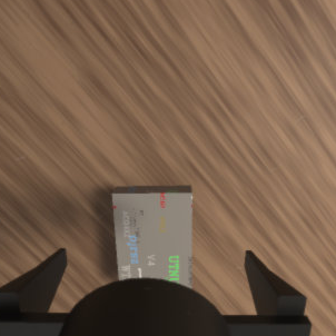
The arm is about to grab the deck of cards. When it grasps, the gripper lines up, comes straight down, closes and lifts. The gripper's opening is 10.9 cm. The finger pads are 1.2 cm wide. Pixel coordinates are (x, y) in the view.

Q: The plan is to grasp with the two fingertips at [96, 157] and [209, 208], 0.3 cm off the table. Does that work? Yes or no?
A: No
